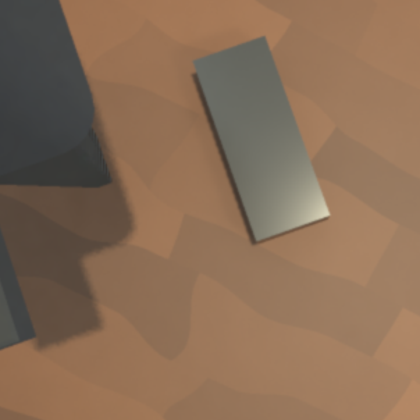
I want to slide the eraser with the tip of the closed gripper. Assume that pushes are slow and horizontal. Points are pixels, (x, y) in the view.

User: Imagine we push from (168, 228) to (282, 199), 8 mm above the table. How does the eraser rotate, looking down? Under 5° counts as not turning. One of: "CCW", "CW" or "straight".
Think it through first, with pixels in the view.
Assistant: In the view, it goes mostly right.
The center of mass is at (261, 142).
The push's line passes below the center of mass.
Pushing right, below the center of mass, turns it counterclockwise.
Answer: CCW
